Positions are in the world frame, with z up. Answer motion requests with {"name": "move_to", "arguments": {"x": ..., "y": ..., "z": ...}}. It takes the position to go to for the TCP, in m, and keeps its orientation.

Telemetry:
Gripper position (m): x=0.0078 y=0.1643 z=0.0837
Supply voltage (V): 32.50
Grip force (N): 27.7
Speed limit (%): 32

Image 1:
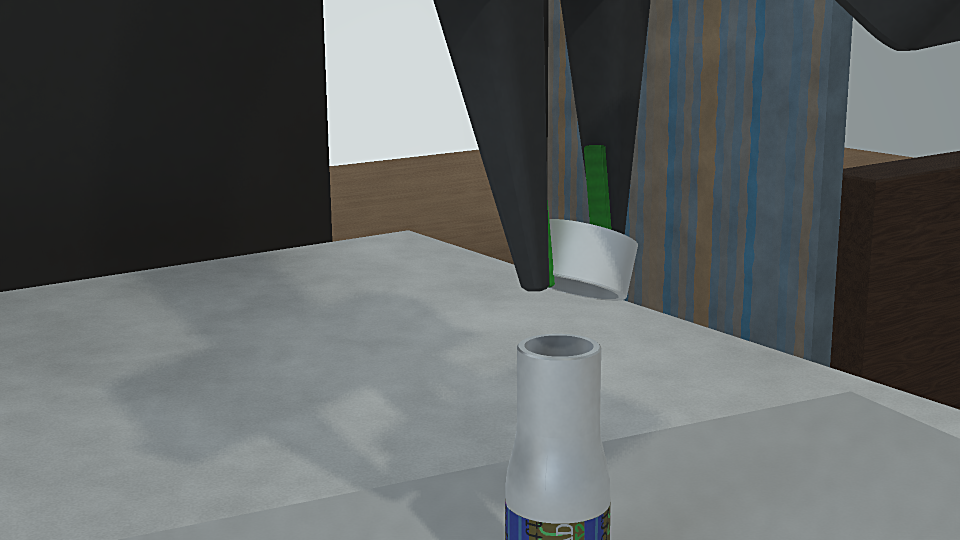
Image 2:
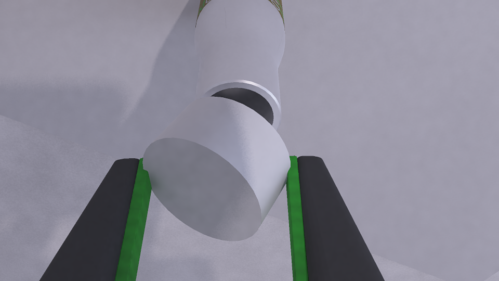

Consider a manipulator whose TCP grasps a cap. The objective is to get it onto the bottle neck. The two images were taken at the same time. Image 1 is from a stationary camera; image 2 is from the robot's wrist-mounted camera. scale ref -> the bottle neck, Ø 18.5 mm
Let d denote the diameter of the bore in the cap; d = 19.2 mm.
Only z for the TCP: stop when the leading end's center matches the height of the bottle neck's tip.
{"name": "move_to", "arguments": {"x": 0.0078, "y": 0.1643, "z": 0.0700}}
